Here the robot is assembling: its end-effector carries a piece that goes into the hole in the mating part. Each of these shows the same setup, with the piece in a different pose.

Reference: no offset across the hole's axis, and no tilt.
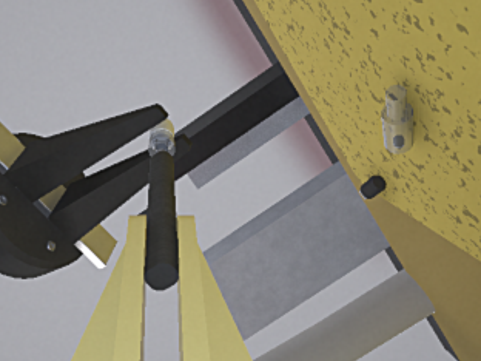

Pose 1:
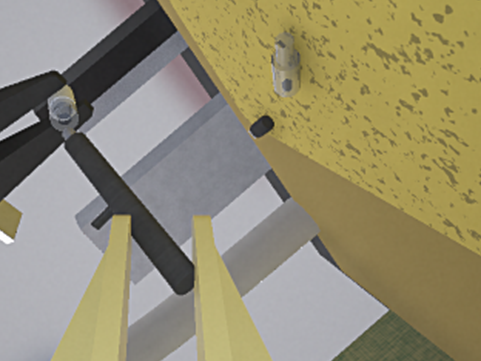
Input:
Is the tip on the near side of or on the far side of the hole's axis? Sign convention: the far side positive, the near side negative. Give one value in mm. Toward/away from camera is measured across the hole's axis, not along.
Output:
0
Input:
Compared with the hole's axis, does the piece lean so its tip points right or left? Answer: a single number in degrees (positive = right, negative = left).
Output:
-17.8
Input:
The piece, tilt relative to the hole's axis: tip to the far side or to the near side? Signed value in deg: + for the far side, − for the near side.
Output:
-10.4

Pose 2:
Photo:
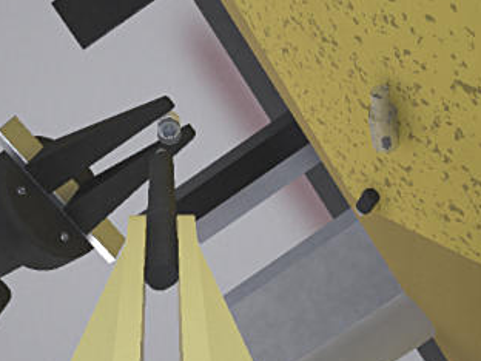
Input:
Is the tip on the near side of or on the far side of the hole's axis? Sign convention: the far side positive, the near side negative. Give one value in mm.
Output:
0
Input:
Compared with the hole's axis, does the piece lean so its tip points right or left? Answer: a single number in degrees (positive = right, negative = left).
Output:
-0.2
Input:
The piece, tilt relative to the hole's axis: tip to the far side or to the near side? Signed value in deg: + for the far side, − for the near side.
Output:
-6.5

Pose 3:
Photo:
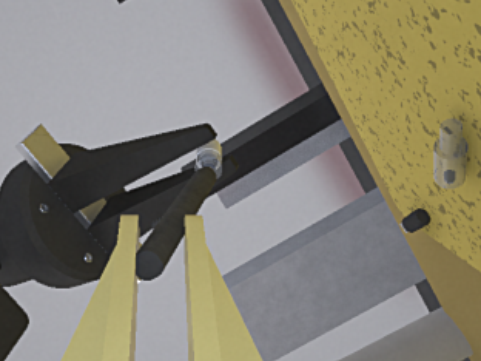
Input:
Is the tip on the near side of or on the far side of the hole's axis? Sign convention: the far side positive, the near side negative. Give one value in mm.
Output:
0
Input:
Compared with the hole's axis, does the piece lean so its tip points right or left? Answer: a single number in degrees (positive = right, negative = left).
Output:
11.9
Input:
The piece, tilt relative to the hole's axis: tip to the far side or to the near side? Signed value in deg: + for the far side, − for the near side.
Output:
5.6
